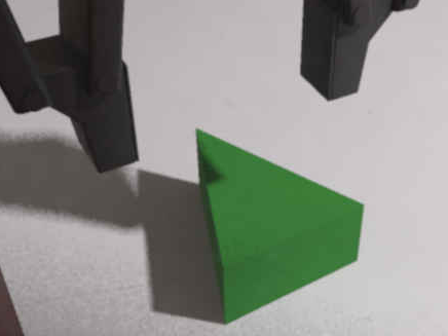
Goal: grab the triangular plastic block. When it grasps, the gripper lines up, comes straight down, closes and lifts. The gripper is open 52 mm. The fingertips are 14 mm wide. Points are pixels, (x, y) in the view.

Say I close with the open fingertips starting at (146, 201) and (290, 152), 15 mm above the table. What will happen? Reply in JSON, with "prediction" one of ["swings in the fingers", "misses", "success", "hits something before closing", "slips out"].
{"prediction": "success"}
